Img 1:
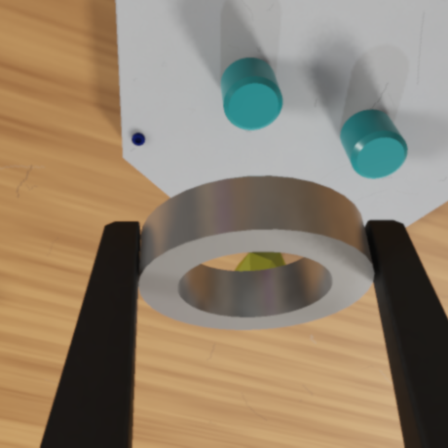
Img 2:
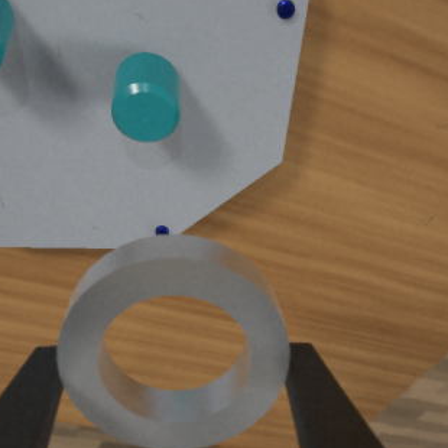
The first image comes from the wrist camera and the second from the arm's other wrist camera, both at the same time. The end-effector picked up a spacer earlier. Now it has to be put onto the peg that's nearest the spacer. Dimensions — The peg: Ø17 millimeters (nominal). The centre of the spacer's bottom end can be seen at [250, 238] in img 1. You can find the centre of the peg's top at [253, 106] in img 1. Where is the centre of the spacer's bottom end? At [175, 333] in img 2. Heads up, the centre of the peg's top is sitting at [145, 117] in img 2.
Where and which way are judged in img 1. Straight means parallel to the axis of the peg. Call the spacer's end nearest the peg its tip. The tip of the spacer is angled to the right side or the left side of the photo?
It is angled to the right side.
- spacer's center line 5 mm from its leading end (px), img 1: [252, 262]
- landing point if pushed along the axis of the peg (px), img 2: [176, 132]
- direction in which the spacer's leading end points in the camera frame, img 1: [0.00, -0.82, 0.57]
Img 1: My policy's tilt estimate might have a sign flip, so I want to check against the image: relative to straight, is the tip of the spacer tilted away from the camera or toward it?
The tip is tilted toward the camera.
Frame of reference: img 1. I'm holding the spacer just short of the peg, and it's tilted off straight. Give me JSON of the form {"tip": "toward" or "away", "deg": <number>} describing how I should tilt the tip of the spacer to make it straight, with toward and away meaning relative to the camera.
{"tip": "away", "deg": 21}
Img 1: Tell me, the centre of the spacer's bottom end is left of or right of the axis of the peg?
left
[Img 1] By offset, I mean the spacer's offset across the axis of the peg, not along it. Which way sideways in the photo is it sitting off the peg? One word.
left
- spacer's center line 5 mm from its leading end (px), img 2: [175, 347]
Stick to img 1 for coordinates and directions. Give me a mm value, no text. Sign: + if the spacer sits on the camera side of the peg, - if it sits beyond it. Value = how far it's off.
5.7
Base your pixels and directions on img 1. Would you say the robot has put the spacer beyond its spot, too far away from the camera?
No
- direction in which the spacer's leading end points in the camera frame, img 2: [-0.07, -0.50, 0.86]
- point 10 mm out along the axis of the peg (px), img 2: [144, 142]
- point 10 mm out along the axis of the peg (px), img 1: [257, 122]
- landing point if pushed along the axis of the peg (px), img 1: [227, 93]
